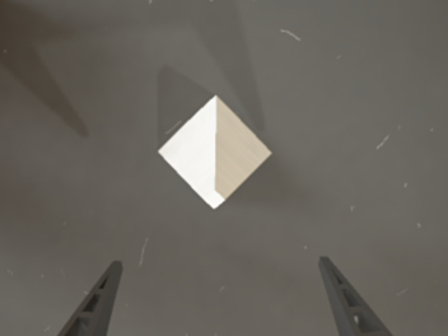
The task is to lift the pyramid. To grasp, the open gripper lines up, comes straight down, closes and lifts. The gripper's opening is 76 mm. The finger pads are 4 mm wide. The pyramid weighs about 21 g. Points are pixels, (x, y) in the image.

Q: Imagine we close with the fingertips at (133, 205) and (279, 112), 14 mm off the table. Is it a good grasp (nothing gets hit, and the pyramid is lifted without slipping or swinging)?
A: Yes
